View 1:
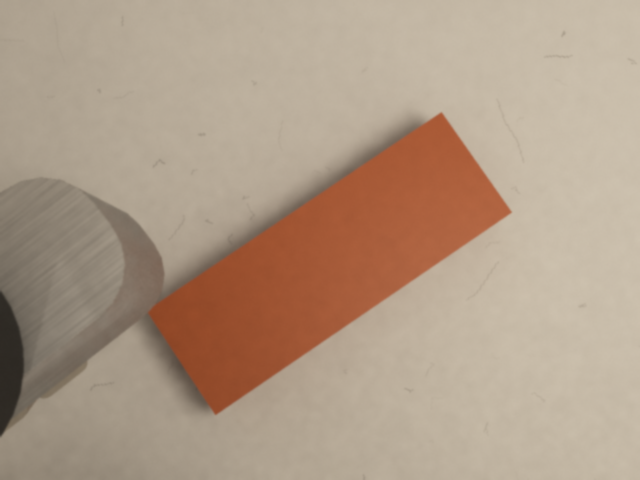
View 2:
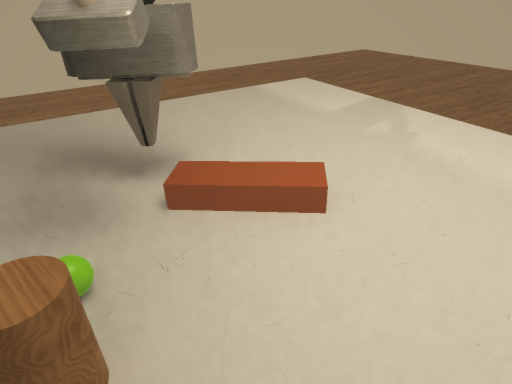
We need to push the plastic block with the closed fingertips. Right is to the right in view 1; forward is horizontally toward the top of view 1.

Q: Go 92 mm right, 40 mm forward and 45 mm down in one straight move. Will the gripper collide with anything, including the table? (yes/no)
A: yes
